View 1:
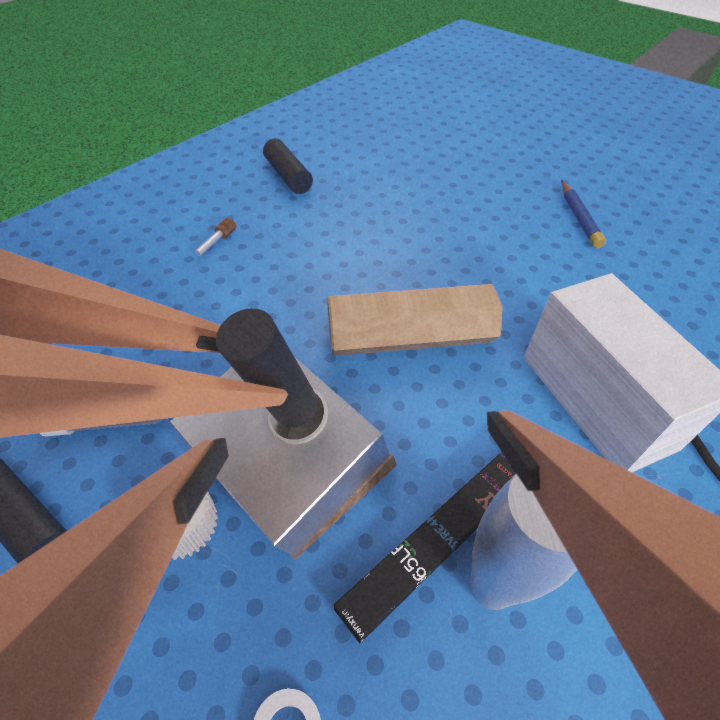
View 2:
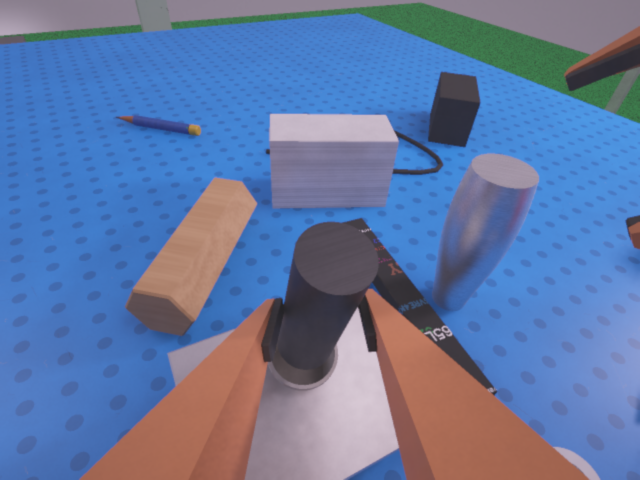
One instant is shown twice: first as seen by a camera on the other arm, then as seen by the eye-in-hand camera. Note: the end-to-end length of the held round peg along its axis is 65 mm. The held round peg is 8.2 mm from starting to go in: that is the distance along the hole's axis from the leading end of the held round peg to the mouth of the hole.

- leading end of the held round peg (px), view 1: [295, 405]
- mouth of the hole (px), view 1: [297, 413]
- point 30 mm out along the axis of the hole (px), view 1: [278, 386]
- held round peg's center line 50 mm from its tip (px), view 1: [259, 353]
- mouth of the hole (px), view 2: [303, 351]
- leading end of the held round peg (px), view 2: [305, 341]
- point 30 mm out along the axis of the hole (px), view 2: [313, 324]
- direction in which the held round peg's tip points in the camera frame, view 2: [-0.16, 0.56, 0.81]
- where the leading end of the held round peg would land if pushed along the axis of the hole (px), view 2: [302, 348]
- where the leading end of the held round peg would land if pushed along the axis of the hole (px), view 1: [299, 412]

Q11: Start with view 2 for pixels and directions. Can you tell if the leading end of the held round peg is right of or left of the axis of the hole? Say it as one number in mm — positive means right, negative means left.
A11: -0.6

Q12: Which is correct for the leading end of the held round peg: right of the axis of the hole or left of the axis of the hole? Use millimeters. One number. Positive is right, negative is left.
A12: -0.6

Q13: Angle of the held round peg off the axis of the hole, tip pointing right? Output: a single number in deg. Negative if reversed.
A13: 0

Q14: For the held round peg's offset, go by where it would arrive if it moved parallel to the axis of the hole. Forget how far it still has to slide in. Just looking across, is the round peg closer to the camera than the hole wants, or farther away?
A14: farther away

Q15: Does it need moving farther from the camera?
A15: No.
